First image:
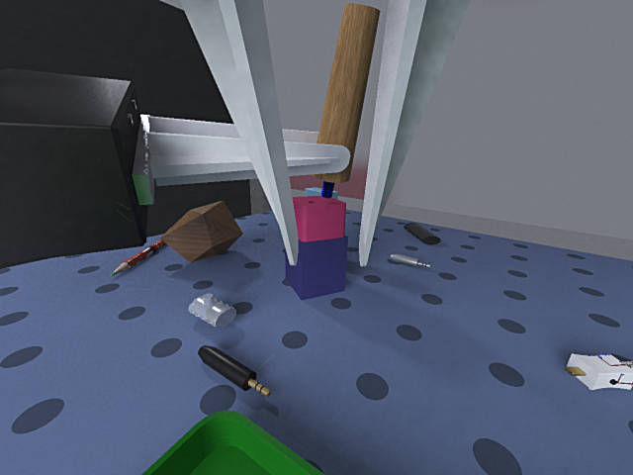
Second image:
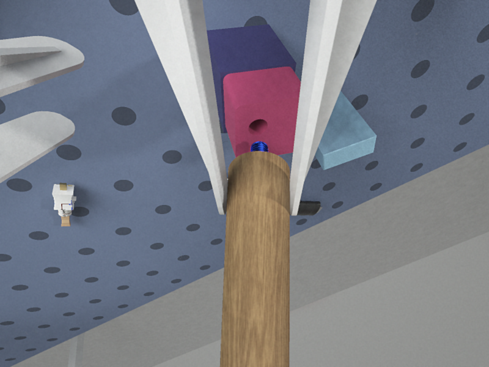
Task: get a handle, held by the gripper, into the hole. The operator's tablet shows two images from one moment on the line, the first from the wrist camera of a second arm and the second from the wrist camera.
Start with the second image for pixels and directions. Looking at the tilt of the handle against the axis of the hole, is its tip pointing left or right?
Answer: Right
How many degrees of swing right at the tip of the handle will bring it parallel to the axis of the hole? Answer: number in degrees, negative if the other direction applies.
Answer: -16
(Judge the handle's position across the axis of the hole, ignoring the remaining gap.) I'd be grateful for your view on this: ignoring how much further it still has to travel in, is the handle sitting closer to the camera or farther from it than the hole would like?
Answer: farther
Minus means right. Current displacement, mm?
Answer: 3.5 mm
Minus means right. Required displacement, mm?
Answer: -3.5 mm
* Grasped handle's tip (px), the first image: (326, 196)
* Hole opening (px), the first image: (315, 202)
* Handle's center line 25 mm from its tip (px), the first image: (331, 167)
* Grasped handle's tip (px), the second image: (259, 147)
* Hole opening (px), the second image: (258, 127)
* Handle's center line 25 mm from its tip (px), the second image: (258, 182)
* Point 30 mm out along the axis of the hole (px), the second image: (275, 167)
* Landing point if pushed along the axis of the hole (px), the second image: (257, 141)
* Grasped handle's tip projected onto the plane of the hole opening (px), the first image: (326, 201)
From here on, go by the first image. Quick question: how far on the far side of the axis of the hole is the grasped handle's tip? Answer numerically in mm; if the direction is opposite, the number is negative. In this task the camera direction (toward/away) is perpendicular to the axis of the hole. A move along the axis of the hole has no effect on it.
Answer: 4.4
